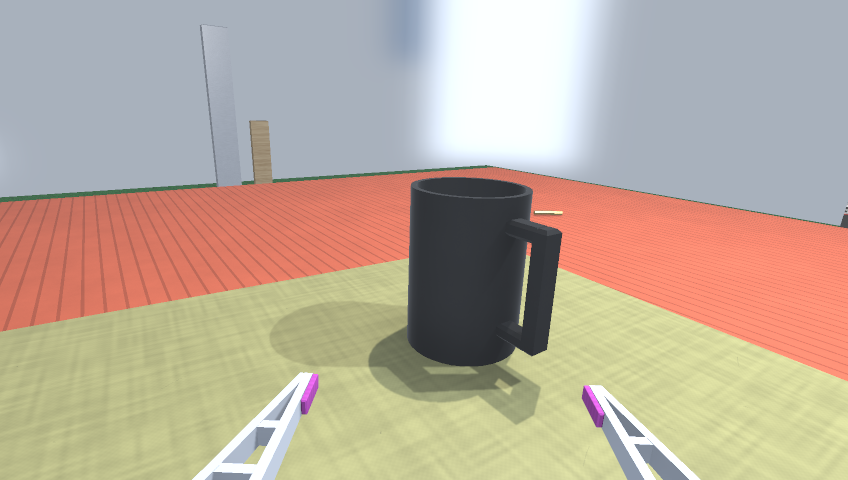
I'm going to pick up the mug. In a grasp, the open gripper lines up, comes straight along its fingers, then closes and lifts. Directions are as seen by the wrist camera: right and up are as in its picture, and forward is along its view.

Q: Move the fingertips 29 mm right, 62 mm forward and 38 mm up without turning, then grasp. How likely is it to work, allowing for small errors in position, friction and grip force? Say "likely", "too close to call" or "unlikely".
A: too close to call

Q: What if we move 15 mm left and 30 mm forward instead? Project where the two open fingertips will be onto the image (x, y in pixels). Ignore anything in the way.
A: (302, 358) and (525, 368)

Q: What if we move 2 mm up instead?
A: (318, 374) and (582, 386)

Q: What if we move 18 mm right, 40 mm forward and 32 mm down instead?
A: (376, 419) and (588, 429)

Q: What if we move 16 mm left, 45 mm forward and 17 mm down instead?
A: (308, 384) and (516, 393)

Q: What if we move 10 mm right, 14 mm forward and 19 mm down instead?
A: (350, 413) and (594, 424)

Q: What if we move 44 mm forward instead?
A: (340, 350) and (548, 359)

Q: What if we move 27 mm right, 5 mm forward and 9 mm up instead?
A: (388, 352) and (644, 363)

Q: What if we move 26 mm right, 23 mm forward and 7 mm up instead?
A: (391, 347) and (622, 357)
